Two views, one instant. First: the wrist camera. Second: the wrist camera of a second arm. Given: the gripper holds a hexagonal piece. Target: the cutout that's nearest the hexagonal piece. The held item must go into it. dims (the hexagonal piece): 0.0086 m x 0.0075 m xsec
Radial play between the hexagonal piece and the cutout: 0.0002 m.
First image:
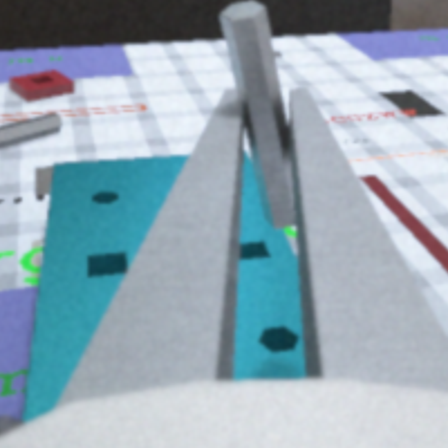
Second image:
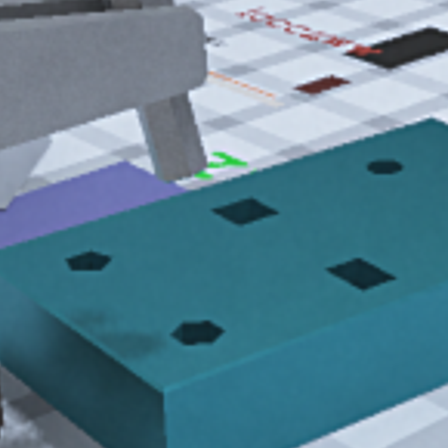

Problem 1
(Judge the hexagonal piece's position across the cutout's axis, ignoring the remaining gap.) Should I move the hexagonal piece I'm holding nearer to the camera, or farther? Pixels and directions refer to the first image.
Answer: I should move it farther.
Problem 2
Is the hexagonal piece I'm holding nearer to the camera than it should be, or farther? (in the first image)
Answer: It's nearer than it should be.
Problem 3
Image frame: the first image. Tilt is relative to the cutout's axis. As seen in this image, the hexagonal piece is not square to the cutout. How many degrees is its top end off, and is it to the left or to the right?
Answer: 12 degrees, to the left
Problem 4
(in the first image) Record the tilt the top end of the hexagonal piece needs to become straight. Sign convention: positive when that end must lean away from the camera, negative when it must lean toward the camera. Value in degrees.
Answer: 10°
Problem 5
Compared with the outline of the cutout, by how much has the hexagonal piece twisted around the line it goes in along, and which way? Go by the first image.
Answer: Clockwise, 13°.
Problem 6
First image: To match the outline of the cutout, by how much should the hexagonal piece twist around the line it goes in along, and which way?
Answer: Anticlockwise, 13°.
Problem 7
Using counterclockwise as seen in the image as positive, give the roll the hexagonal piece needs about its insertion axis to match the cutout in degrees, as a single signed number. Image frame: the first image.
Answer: 13
